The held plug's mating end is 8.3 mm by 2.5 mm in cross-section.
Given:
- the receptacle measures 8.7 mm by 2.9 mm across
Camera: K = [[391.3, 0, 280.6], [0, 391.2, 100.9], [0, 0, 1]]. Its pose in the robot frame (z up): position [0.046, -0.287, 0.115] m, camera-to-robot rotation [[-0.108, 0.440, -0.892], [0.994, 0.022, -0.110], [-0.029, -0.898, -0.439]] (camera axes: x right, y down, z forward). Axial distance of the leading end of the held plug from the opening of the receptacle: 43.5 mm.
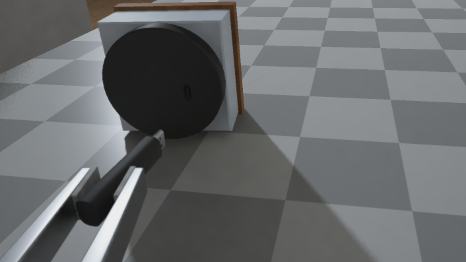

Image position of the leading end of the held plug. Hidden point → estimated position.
(162, 137)

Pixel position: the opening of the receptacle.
(187, 93)

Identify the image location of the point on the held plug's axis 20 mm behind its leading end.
(134, 165)

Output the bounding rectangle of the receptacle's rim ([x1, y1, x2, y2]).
[184, 85, 191, 100]

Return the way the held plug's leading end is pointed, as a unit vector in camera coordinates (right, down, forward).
[0.25, -0.45, 0.86]

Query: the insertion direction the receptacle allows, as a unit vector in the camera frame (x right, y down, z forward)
[0.06, -0.44, 0.90]

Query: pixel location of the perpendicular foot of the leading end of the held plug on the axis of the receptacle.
(159, 136)

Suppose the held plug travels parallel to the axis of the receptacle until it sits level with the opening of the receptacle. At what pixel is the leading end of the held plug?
(189, 93)

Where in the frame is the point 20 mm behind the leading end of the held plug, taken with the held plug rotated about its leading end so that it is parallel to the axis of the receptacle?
(144, 165)

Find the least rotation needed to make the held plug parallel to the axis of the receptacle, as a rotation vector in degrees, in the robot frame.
[0, -1, 11]

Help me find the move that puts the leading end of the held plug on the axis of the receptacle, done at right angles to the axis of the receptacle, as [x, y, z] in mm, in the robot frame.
[0.1, -1.1, 0.4]

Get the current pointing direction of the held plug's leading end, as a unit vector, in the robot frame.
[-0.99, 0.14, 0.02]
